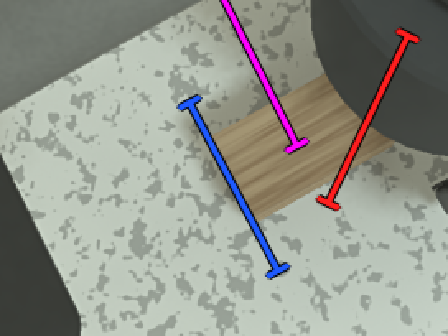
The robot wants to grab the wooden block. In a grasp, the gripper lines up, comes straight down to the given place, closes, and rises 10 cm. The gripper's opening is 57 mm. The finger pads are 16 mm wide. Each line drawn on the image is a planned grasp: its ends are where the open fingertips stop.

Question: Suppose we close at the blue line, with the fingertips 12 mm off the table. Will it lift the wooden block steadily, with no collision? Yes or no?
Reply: Yes
